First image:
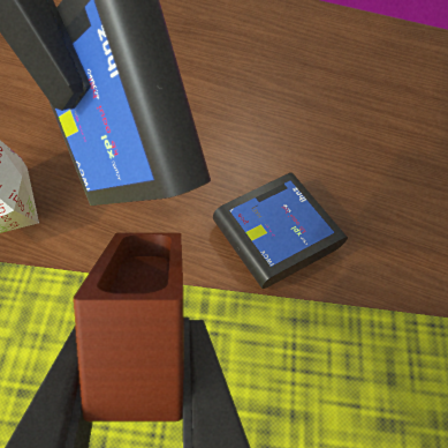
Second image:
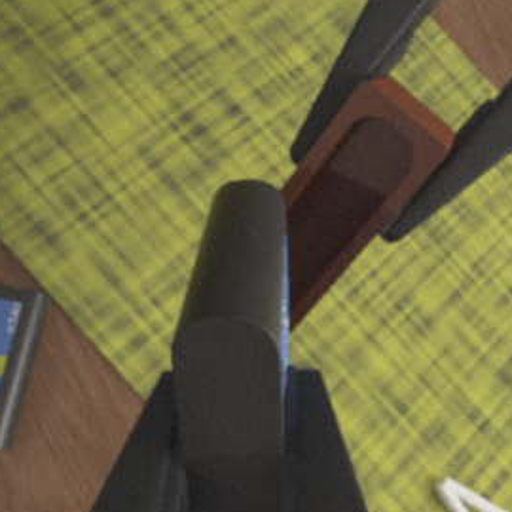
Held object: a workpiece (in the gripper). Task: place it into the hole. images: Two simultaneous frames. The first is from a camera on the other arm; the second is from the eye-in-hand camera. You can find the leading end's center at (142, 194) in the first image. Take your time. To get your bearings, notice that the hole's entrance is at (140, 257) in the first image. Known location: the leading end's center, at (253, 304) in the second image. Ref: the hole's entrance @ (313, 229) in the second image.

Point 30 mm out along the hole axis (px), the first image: (137, 141)
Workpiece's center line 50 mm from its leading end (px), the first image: (77, 8)
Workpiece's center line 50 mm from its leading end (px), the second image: (235, 479)
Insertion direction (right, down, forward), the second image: [0.25, -0.34, 0.91]
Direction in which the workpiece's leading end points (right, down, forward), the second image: [-0.01, -0.50, 0.87]
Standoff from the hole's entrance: 15.0 mm
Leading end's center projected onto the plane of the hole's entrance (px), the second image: (274, 281)
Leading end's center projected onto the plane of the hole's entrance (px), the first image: (143, 243)
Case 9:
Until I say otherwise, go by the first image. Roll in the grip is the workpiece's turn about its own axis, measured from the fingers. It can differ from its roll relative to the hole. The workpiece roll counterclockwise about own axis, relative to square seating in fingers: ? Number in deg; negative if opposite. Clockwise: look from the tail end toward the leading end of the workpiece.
0
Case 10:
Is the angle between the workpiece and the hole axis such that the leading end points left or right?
Right
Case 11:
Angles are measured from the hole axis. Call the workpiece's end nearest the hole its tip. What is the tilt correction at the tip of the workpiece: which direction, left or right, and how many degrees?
Left, 18°
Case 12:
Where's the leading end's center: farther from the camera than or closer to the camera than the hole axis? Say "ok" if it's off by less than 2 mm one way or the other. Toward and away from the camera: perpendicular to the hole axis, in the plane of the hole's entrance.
Farther
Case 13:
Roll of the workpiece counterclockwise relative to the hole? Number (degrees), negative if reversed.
+37
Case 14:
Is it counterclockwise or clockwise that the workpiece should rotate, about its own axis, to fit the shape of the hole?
Clockwise
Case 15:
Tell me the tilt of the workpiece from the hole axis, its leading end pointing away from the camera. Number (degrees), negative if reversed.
0
